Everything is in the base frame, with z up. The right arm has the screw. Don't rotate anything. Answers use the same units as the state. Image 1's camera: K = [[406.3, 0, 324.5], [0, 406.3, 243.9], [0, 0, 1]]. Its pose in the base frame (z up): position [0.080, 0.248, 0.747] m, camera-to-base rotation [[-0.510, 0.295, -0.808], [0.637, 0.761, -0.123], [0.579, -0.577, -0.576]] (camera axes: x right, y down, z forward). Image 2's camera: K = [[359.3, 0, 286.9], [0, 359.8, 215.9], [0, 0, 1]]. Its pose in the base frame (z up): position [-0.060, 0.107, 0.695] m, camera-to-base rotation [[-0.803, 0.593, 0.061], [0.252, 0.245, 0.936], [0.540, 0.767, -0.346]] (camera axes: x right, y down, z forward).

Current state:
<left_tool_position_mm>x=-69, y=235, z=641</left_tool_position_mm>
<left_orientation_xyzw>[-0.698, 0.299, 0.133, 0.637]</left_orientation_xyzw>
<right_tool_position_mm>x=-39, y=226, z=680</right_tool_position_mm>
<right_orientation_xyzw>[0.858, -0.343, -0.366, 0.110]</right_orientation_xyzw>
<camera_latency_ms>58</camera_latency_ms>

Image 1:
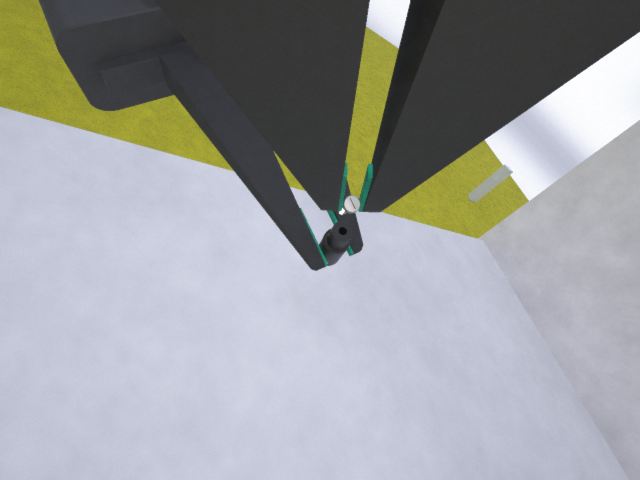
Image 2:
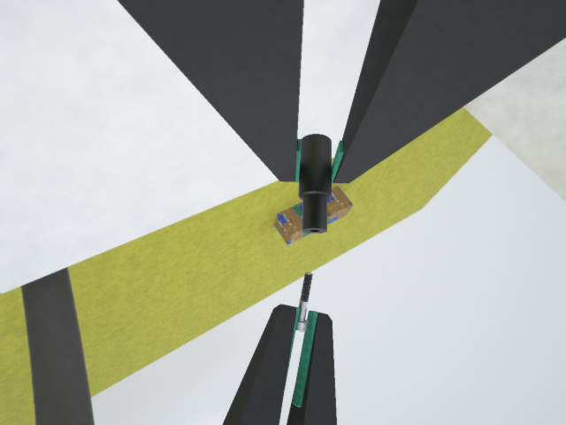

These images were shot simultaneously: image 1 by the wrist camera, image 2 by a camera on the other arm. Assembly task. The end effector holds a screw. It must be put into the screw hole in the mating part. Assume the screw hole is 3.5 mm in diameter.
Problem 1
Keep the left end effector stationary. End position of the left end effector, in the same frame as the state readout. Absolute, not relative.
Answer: x=-69, y=235, z=641
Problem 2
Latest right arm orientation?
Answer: [0.858, -0.343, -0.366, 0.110]
